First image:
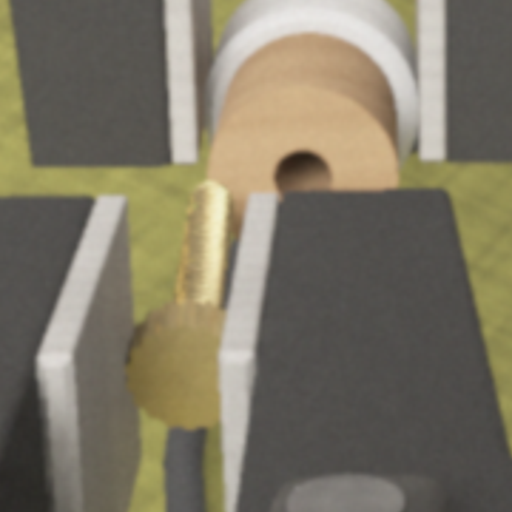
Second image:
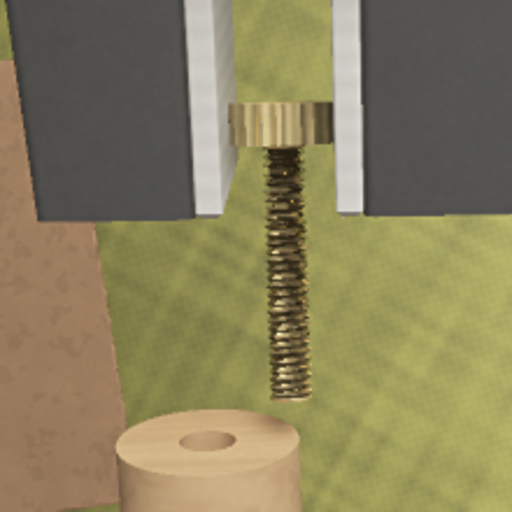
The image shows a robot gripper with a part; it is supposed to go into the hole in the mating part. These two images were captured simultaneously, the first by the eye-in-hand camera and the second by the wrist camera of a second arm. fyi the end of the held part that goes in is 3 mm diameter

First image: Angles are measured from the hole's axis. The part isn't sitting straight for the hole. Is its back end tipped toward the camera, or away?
Away

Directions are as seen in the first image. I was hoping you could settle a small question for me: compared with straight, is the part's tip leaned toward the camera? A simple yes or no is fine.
Yes

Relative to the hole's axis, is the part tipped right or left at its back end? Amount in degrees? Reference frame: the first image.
2° right

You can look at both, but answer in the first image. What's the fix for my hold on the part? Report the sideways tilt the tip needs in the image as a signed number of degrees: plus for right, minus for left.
2°

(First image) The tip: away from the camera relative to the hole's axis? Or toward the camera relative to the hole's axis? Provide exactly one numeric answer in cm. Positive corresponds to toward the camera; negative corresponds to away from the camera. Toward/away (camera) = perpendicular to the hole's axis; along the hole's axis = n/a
-0.17

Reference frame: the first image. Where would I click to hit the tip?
[212, 201]

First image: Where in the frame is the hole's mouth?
[302, 177]

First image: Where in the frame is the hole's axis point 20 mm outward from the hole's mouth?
[288, 296]

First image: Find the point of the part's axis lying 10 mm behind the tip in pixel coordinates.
[200, 283]

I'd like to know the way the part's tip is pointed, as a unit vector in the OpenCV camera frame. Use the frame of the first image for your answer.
[0.00, -0.44, 0.90]

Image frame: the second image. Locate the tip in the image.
[290, 399]

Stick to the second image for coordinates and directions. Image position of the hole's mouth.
[207, 441]

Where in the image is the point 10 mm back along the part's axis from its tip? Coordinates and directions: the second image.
[286, 252]

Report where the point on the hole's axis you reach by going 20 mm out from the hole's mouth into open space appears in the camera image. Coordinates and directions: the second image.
[192, 152]

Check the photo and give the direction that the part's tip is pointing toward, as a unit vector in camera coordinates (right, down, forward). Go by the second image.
[0.02, 0.98, 0.20]

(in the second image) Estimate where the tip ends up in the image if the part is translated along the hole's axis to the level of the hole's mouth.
[292, 437]

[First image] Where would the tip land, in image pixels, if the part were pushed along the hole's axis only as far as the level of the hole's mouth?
[215, 186]
